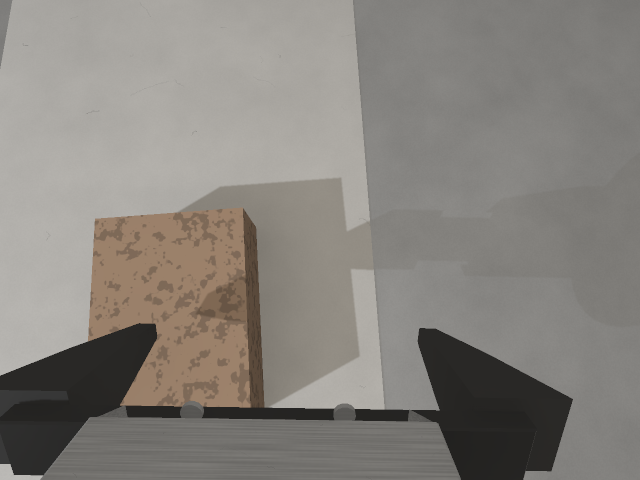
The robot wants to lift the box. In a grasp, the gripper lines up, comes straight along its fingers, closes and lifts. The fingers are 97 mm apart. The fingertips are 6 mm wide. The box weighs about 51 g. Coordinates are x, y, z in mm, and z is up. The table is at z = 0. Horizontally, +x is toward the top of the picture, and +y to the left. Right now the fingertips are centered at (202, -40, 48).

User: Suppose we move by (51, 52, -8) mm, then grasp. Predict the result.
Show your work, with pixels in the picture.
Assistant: Open fingertips: (53, 204) and (284, 209)
Their height above the table: 40 mm
Way in: clear.
Between the pads: nothing. They close 4 mm short of it.
Answer: The fingers miss it, and close on air.

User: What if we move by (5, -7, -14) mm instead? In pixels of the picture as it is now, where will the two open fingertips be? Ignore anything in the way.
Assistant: (190, 315) and (424, 319)

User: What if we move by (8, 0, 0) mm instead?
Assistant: (158, 307) and (416, 311)
